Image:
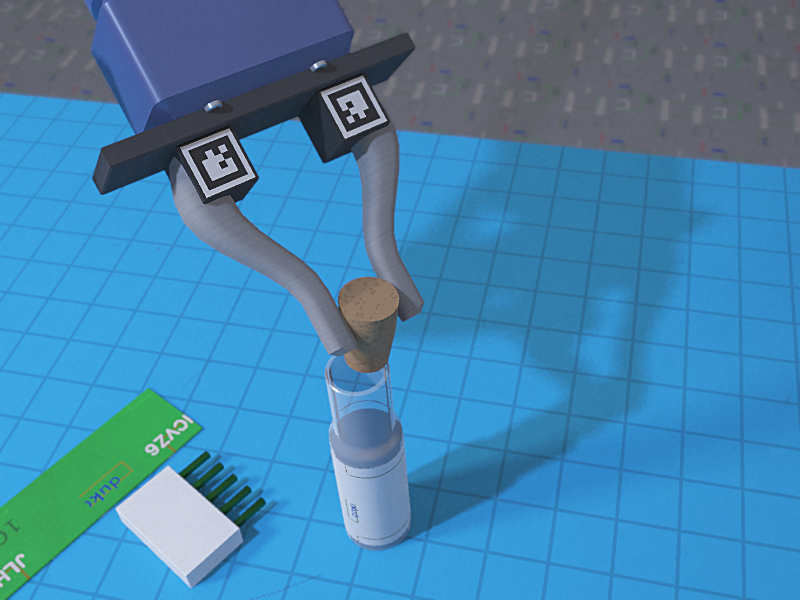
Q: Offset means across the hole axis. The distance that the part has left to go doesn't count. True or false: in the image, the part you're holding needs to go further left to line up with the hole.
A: True
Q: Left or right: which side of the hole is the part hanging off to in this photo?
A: right
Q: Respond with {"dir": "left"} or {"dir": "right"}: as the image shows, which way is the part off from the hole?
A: {"dir": "right"}
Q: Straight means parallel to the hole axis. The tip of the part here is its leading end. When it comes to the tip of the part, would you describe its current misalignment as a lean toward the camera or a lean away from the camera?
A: Away
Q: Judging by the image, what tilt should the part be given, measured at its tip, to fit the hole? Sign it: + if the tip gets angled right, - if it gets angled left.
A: 6°
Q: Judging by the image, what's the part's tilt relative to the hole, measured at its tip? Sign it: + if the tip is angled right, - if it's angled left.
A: -6°
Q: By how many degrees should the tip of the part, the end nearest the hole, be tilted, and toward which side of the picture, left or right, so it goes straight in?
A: 6° to the right
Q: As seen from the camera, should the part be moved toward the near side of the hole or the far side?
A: near
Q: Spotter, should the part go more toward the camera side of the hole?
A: Yes
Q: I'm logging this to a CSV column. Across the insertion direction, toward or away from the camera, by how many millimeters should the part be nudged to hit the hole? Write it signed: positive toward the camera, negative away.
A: 4.4
